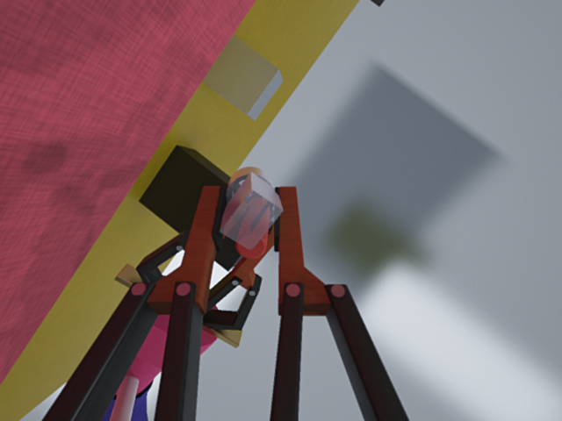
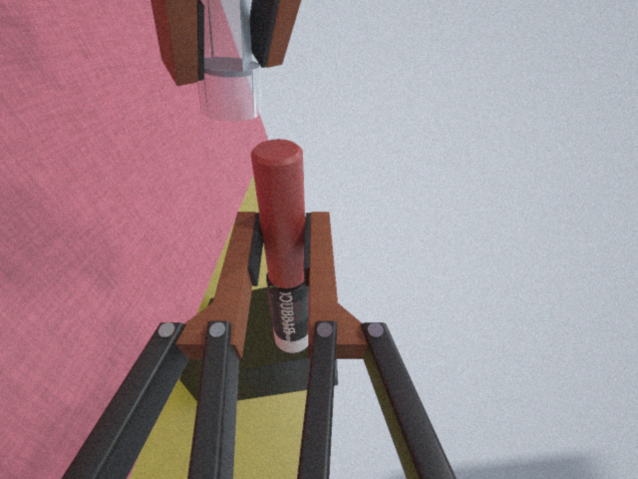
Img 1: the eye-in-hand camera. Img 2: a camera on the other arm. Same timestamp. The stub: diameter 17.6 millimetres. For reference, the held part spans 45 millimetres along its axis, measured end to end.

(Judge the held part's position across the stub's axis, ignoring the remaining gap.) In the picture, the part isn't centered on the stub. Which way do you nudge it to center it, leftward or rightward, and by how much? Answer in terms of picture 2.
Rightward, 14 mm
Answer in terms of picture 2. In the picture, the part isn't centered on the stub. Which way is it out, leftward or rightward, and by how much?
Leftward, 14 mm
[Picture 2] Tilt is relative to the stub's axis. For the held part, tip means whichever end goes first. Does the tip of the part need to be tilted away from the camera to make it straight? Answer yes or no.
yes
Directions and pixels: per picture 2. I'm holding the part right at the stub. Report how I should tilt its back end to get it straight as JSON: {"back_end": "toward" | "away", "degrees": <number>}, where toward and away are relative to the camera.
{"back_end": "toward", "degrees": 3.1}
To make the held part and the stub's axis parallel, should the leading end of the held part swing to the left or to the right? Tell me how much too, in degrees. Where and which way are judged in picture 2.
5.2 degrees right
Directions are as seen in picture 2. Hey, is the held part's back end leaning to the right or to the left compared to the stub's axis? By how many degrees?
5.2 degrees right
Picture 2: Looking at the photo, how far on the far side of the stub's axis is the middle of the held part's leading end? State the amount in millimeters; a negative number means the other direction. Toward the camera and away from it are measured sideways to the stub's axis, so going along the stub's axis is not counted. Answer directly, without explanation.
32
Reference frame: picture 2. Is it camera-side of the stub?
No.
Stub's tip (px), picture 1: (250, 246)
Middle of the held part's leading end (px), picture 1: (250, 188)
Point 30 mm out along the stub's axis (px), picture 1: (244, 276)
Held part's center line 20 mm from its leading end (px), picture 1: (250, 200)
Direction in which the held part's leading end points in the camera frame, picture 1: [-0.10, -0.35, 0.93]
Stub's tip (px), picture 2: (276, 149)
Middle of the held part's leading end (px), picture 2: (231, 111)
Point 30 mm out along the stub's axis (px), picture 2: (267, 48)
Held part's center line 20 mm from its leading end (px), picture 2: (226, 54)
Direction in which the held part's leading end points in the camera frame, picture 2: [-0.08, 0.79, 0.61]
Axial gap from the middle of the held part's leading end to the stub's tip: 1 mm
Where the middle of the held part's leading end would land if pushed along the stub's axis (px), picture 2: (231, 114)
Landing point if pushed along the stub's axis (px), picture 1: (250, 187)
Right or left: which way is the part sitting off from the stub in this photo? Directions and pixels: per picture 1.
left
